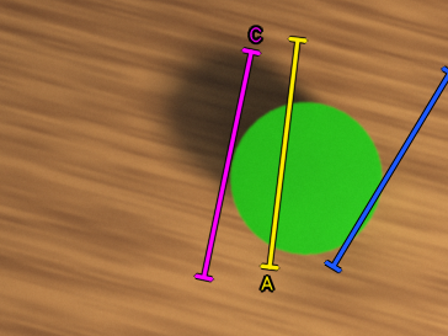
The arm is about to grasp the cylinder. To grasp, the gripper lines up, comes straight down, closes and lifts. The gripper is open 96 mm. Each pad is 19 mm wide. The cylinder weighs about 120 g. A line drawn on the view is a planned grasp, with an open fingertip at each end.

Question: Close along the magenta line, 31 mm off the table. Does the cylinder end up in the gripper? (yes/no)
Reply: no
